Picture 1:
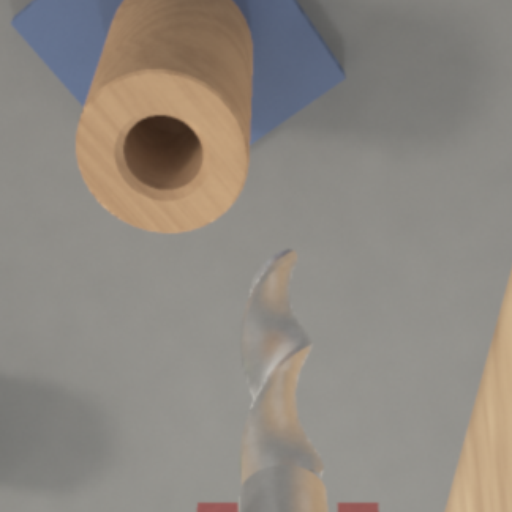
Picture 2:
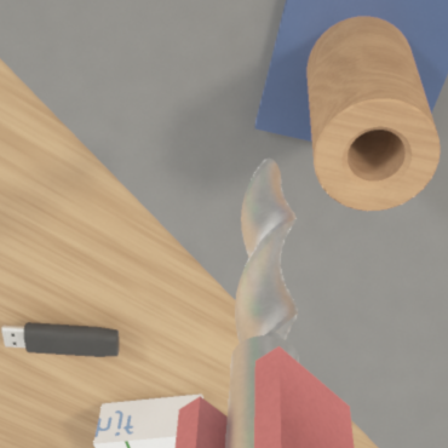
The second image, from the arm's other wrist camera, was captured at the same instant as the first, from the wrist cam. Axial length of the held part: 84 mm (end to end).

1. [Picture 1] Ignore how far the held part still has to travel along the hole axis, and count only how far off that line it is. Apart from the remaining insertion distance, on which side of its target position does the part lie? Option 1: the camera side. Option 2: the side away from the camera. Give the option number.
2

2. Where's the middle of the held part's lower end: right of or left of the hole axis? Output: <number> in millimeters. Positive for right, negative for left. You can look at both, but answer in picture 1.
17.2

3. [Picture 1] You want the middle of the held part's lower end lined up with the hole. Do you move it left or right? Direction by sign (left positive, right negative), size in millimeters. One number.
17.2

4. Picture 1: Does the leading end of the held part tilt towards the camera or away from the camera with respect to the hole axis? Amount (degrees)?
0 deg
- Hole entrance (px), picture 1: [162, 157]
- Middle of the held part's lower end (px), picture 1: [273, 274]
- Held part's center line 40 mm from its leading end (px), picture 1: [281, 453]
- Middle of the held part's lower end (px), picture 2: [269, 180]
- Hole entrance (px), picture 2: [376, 158]
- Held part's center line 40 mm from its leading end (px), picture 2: [266, 325]
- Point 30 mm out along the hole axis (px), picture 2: [394, 249]
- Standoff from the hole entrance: 8.8 mm
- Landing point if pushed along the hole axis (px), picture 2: [269, 157]
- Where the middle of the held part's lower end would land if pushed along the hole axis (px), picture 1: [273, 243]

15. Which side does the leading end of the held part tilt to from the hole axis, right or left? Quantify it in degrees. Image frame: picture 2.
Right, 1 deg
